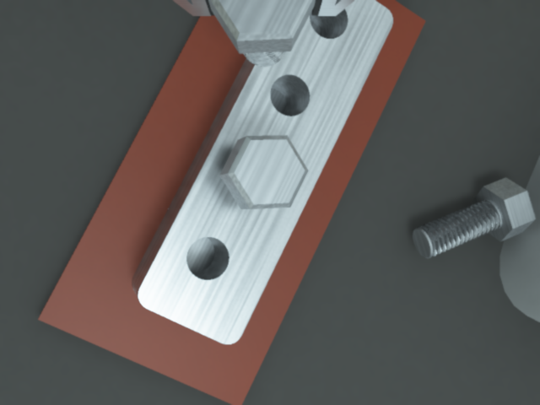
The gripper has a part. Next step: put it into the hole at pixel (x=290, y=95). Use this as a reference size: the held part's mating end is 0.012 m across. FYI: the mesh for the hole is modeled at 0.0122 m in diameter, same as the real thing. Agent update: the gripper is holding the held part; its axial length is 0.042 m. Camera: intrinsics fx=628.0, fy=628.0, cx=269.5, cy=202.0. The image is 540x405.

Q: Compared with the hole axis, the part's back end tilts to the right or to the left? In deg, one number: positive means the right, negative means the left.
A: -16
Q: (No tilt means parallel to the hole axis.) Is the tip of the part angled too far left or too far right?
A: Too far right
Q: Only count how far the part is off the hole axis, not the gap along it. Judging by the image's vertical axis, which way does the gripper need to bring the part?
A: Down
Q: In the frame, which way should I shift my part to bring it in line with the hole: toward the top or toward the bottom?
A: bottom
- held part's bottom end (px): (264, 44)
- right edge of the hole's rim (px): (309, 96)
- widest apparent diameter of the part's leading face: 45 px
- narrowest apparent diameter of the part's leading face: 44 px
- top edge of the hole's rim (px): (290, 74)
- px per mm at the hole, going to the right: 3.3
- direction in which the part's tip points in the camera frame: [0.00, 0.00, 1.00]
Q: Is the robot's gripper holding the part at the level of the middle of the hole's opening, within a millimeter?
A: no
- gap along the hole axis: 18.6 mm
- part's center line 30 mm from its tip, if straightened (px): (302, 9)
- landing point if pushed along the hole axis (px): (246, 60)
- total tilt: 16°
